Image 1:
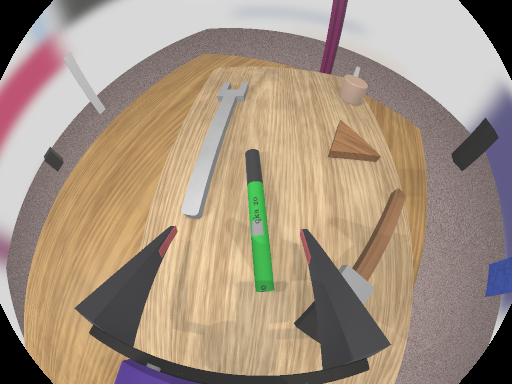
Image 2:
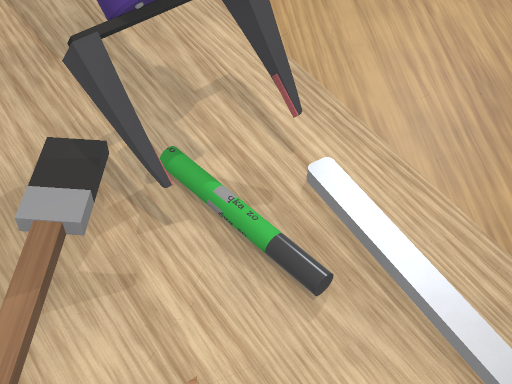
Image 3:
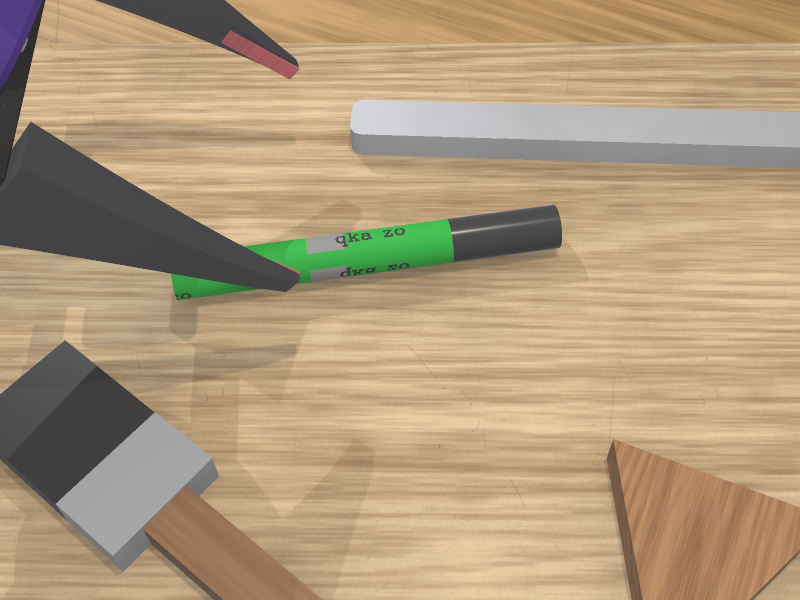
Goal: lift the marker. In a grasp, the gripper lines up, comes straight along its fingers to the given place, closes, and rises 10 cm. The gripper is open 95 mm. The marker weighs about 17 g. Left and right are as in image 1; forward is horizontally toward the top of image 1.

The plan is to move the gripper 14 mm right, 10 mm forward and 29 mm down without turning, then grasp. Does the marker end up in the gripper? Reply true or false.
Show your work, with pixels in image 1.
Open fingertips: [205, 225] and [307, 226]
Their height above the table: 9 mm
Way in: clear.
The fingers overlap it by 14 mm from their tips.
Width at the pads: 15 mm
Once gripped, the pads press on it about 5° from head-on.
Weight: about 17 g
Center of mass: [257, 213]
The pads can hold that.
Answer: true

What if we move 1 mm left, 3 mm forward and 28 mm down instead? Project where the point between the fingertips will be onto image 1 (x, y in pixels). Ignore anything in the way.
[239, 235]

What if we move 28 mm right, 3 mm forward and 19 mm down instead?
[271, 232]

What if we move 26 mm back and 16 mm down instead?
[237, 267]
